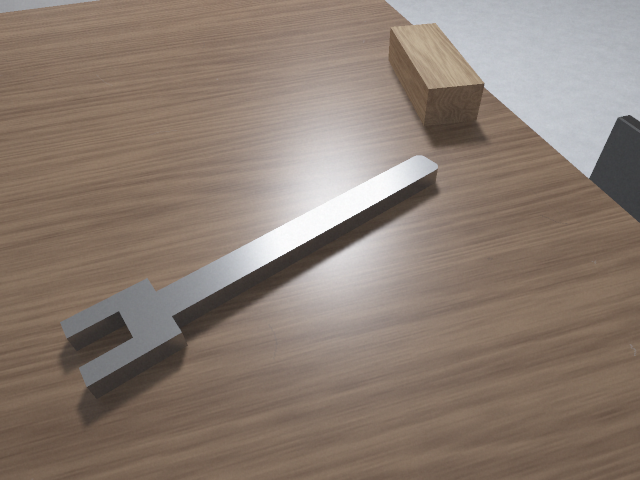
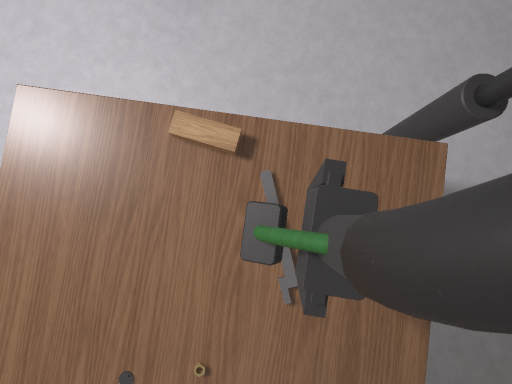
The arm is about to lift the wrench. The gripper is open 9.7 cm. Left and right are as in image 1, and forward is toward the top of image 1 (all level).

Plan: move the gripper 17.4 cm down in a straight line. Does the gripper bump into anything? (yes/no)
yes
